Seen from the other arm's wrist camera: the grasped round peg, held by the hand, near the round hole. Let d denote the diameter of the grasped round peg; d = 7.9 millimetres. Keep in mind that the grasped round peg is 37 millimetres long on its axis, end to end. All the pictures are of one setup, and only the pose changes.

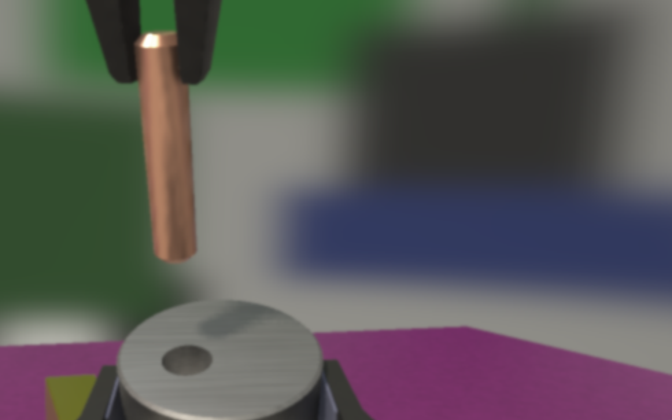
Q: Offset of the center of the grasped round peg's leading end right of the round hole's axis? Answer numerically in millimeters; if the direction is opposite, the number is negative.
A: -1
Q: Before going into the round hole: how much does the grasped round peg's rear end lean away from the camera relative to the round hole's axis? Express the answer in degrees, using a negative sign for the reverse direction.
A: -0.6
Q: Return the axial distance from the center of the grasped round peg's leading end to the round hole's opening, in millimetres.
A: 20 mm

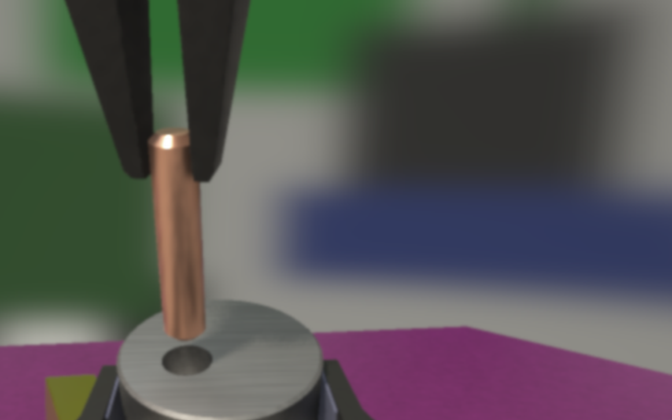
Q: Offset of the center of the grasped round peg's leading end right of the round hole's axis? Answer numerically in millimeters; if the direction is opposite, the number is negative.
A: 0
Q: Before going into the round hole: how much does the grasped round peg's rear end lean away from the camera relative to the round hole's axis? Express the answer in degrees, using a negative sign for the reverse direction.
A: 0.0
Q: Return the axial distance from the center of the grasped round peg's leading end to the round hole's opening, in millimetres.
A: 6 mm

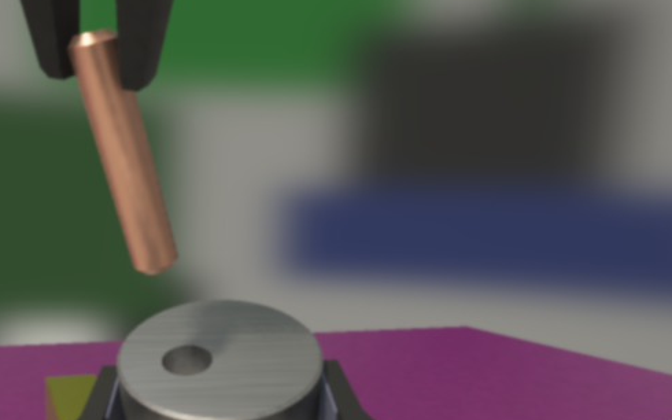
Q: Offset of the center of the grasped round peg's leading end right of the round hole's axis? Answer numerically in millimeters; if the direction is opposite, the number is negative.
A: -4
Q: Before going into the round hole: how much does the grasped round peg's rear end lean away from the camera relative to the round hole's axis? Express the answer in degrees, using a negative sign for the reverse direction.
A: +4.5
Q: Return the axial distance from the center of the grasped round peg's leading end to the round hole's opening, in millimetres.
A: 21 mm

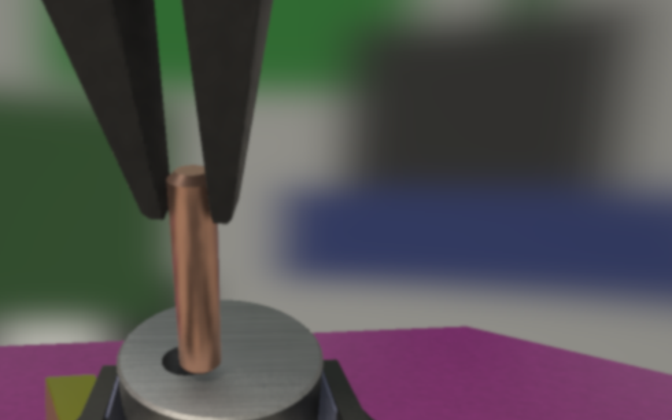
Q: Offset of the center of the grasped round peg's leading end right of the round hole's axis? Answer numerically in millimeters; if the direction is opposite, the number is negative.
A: +3
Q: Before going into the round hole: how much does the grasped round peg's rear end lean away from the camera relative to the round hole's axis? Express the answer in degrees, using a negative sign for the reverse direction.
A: 0.0
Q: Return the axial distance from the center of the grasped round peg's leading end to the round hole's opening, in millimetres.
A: 1 mm

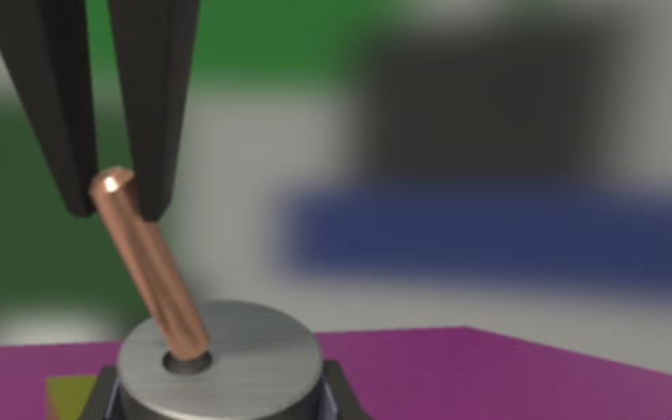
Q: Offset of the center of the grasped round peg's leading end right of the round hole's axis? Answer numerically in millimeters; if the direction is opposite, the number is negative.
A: +1
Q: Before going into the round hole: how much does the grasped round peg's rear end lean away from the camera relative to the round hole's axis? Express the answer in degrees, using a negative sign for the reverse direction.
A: -1.6
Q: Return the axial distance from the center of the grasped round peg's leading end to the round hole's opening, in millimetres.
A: 3 mm

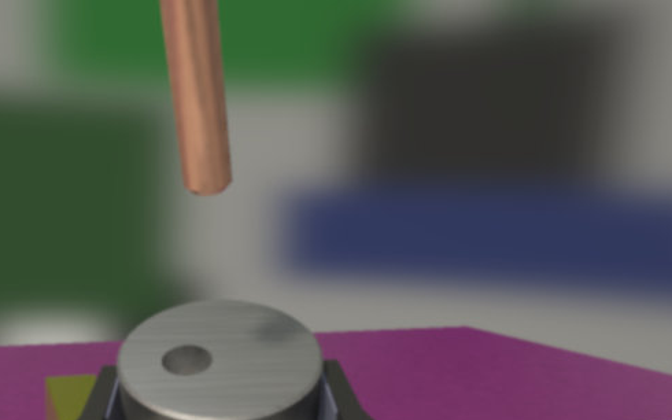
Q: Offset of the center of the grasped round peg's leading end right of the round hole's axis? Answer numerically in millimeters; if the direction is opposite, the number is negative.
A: +5
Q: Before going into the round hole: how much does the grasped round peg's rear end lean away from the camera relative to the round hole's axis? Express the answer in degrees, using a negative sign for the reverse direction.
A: +0.5
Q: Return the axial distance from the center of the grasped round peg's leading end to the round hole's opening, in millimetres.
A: 34 mm

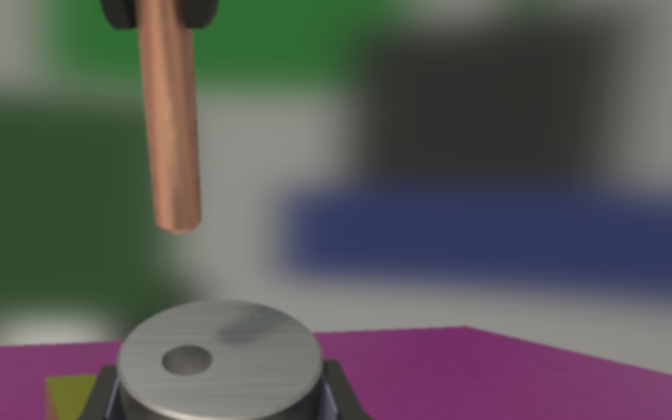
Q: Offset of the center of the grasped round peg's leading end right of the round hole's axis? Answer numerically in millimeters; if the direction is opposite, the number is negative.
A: 0
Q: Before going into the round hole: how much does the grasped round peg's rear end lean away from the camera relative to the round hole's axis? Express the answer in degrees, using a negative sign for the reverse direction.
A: 0.0
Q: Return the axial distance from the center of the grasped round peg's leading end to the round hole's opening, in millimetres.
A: 27 mm

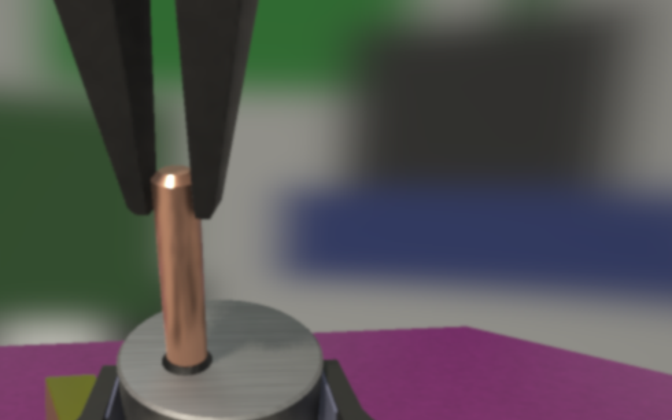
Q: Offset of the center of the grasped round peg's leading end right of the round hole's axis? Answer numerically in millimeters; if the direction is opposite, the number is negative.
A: 0
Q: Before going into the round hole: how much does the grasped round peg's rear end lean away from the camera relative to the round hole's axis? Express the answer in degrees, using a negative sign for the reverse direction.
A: -0.1
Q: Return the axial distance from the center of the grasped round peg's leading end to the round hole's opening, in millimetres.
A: 0 mm
